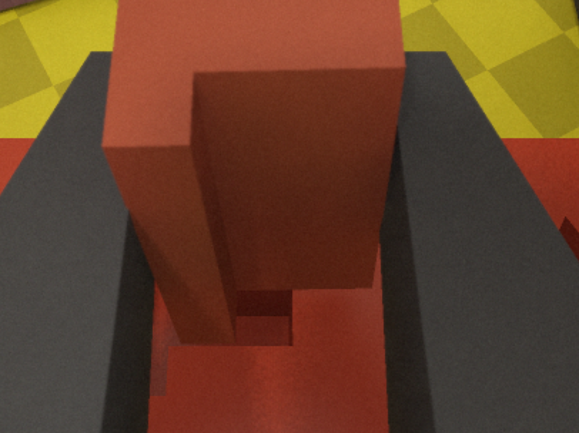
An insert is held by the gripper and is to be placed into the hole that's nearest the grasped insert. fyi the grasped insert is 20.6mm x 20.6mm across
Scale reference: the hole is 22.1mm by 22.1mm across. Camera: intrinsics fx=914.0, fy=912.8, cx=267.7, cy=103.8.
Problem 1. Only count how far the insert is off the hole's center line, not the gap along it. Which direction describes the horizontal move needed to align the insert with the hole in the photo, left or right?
Left

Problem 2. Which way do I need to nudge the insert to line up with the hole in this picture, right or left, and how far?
Left, 9 mm

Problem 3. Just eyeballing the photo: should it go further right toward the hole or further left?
It should go further left.

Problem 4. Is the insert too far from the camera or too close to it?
Too far from the camera, by 1 mm.

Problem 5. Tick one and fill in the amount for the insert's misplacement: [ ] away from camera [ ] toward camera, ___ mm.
Away from camera, 1 mm

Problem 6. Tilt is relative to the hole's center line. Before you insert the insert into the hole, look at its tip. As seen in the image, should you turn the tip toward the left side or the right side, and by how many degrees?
The left side, 2 degrees

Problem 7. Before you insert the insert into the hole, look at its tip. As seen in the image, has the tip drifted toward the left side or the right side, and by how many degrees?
The right side, 2 degrees
